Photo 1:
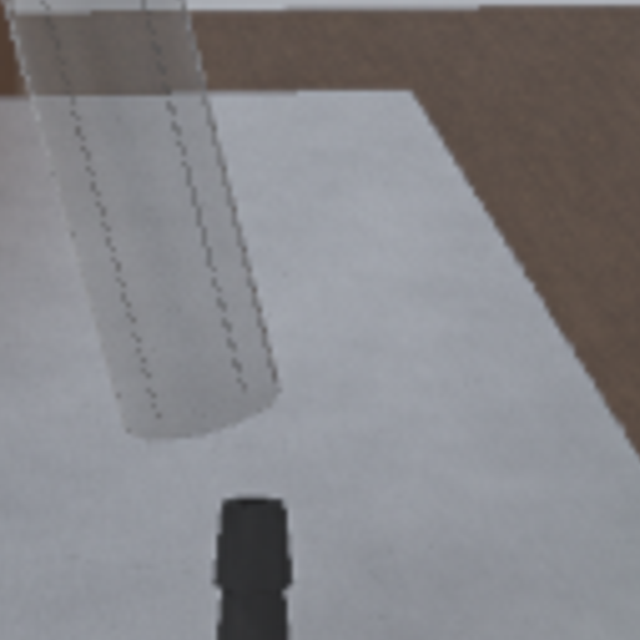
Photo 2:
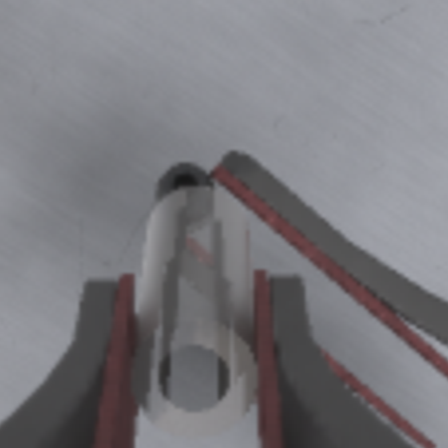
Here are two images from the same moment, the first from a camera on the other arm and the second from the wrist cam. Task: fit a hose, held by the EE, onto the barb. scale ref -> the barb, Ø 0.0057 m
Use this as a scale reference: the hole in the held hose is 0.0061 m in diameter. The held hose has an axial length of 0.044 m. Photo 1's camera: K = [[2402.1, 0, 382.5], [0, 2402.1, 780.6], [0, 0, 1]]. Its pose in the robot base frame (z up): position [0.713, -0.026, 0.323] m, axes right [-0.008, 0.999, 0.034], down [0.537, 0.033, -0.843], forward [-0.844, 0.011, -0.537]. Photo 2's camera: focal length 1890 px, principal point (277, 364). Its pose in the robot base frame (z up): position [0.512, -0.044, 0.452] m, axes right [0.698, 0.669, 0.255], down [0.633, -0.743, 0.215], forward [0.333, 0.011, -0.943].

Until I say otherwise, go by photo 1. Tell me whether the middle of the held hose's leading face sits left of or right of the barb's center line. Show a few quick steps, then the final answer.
Leading end at (202, 409), barb at (253, 502)
Gap along the axis ≈ 7.0 mm
Pushed straight on, it lands at (202, 514)
Its miss has a component of 50.6 px left
Scale that way ≈ 14.58 px/mm
Offset = 50.6 / 14.58 = 3.5 mm
Answer: Left
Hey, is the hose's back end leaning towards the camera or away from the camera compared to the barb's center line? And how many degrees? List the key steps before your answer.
If it were straight, the hose would be seen about 82° from end-on
It's seen about 72° from end-on
Its back end leans 82 - 72 = 10° towards the camera, so its leading end points away from the camera
Answer: Towards, 10 deg
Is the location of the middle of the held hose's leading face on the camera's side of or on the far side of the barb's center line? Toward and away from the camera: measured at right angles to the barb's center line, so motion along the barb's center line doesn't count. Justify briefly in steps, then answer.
Leading end at (202, 409), barb at (253, 502)
Gap along the axis ≈ 7.0 mm
Pushed straight on, it lands at (202, 514)
Its miss has a component of 12.0 px towards the camera
Scale that way ≈ 2.62 px/mm
Offset = 12.0 / 2.62 = 4.6 mm
Answer: Camera's side
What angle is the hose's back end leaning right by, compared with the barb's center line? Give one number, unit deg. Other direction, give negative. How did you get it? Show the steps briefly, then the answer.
Leading end at (202, 409)
20 mm back along its center line: (124, 114)
If it were straight, that would be at (201, 99)
The difference has a component of 75.5 px left
At about 15.73 px/mm, that's 75.5 / 15.73 = 4.8 mm
Its back end leans asin(4.8 / 20) = 14° that way, so its leading end points right
Answer: -14
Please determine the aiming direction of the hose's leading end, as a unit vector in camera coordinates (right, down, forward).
[0.21, 0.86, 0.46]
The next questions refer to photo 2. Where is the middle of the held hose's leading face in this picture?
(198, 234)
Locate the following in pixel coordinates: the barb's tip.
(185, 185)
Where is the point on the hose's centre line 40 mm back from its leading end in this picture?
(194, 364)
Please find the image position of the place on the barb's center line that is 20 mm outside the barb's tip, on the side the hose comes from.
(184, 175)
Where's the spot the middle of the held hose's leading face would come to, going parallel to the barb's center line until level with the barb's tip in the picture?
(198, 235)
